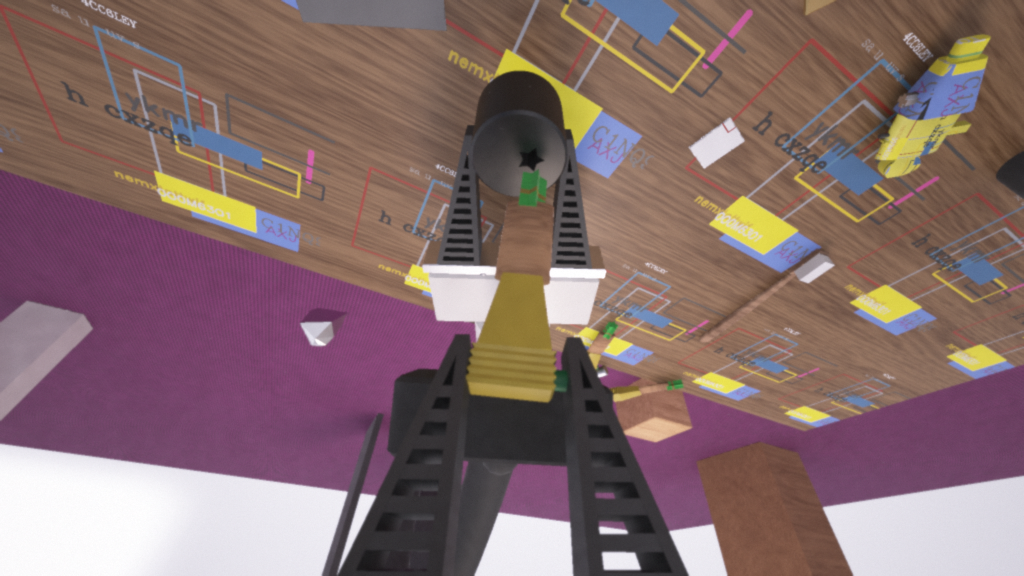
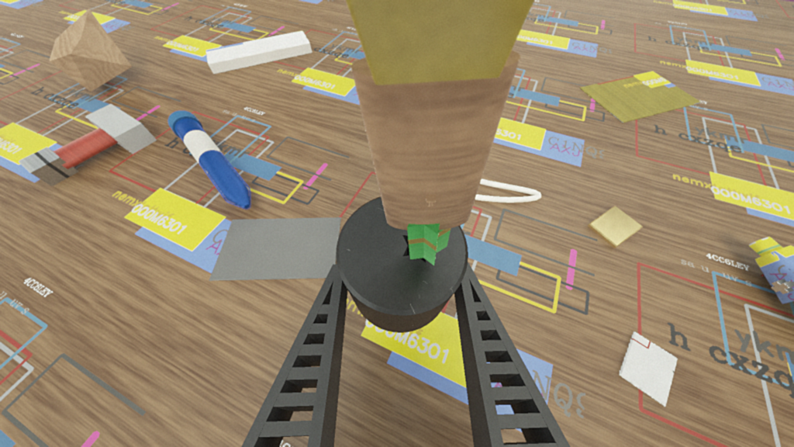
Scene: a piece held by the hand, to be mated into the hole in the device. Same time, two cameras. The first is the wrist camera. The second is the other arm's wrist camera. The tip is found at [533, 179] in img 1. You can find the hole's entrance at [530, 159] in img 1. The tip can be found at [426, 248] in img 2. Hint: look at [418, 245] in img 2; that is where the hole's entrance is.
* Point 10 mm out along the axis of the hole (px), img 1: [530, 175]
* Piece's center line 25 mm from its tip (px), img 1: [528, 224]
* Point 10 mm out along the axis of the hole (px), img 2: [421, 228]
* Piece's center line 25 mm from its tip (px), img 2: [428, 194]
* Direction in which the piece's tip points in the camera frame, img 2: [0.05, 0.46, 0.88]
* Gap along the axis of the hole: 6.7 mm
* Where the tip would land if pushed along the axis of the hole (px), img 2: [423, 257]
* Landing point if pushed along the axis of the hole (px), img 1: [533, 168]
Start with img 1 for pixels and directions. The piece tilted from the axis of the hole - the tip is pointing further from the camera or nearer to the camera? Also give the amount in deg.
Nearer, 1 degree
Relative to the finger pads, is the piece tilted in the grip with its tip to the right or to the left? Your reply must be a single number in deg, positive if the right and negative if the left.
5
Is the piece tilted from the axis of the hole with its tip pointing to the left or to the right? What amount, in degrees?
Right, 5 degrees
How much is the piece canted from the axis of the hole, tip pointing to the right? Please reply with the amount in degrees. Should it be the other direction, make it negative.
5
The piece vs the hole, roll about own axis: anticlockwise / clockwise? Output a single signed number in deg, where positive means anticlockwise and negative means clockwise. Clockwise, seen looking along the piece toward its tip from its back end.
0
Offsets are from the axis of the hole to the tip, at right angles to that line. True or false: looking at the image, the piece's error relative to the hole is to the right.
True
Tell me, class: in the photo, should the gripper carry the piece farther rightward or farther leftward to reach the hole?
It should carry it farther leftward.
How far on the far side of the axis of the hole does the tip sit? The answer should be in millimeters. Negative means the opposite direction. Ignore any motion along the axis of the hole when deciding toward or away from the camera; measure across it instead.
3.9
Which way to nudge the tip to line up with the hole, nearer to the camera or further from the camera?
Nearer
